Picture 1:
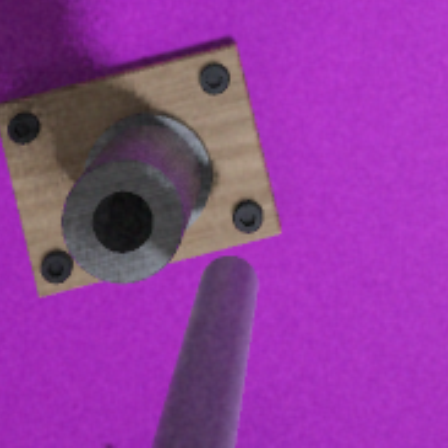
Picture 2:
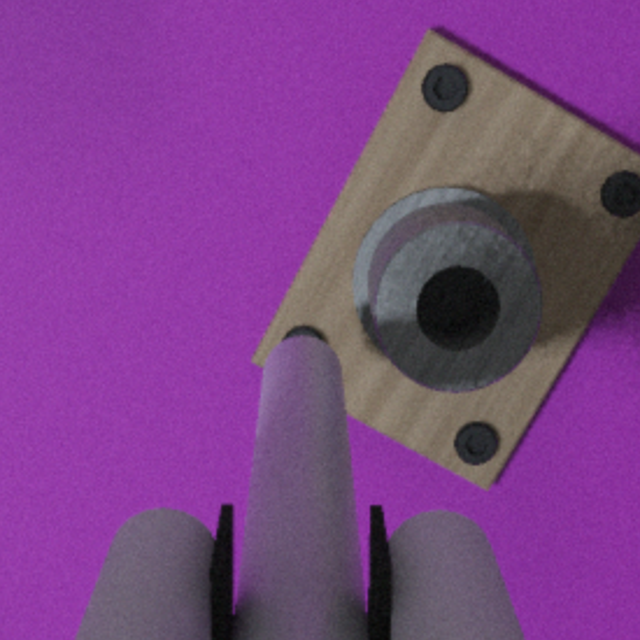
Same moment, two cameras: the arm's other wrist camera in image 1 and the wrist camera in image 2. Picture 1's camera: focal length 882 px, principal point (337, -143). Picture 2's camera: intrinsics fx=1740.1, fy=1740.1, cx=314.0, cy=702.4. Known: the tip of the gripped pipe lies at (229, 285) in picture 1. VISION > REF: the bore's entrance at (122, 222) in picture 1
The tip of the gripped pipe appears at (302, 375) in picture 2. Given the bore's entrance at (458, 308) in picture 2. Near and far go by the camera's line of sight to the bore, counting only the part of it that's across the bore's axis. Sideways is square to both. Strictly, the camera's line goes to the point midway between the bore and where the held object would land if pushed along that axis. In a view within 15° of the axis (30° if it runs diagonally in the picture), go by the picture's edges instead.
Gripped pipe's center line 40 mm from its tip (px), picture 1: (197, 429)
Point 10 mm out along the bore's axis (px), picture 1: (109, 245)
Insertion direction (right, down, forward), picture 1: [-0.02, 0.03, 1.00]
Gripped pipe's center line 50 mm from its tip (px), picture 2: (302, 471)
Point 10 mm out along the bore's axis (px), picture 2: (464, 321)
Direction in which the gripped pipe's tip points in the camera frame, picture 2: [0.00, -0.37, 0.93]
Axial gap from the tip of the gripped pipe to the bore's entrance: 4.1 mm
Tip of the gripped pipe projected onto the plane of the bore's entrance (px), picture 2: (302, 369)
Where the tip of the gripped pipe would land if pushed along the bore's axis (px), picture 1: (231, 274)
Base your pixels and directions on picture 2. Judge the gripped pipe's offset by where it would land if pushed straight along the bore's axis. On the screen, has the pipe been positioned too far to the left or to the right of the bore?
It has been positioned too far to the left.
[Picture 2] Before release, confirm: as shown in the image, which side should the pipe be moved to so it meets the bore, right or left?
Right
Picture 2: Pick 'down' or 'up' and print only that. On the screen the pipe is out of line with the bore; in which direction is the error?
down
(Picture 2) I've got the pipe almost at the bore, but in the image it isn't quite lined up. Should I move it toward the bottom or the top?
top
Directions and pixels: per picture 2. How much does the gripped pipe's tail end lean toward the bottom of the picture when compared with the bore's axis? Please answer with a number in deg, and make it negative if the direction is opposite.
0
